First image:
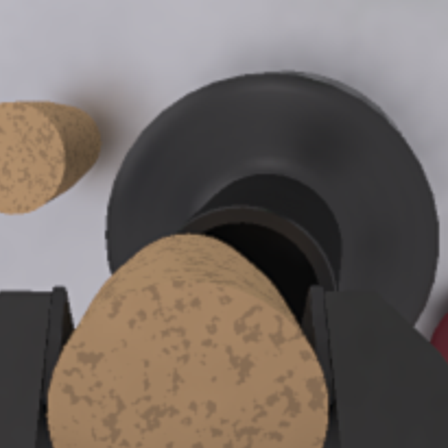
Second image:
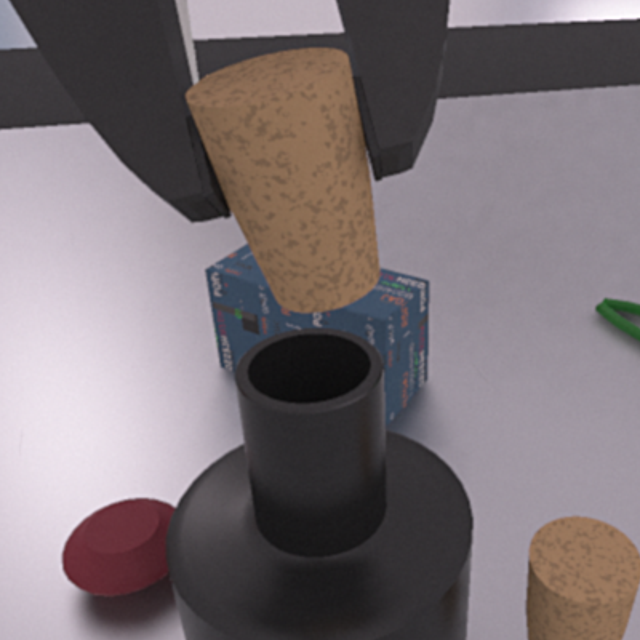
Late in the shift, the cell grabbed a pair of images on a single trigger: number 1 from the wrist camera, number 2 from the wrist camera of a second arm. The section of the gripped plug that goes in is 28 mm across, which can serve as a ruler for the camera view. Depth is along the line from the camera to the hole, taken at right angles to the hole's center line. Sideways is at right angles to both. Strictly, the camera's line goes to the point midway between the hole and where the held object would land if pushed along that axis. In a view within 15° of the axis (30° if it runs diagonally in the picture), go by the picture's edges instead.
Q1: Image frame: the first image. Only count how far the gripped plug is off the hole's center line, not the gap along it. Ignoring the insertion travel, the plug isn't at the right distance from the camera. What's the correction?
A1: Move it farther from the camera.
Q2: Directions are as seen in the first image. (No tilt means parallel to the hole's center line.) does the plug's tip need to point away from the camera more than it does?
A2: no
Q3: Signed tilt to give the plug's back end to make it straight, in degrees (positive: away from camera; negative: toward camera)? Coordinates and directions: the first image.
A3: +6°
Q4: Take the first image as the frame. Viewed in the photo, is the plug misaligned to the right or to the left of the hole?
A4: Left
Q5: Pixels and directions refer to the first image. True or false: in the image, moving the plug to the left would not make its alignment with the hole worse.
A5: False
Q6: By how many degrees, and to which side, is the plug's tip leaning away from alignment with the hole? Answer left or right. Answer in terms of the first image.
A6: 9 degrees, left
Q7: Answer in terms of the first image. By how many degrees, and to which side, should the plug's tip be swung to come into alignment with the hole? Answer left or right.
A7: 9 degrees, right
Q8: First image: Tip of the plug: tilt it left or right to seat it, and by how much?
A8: Right by 9°
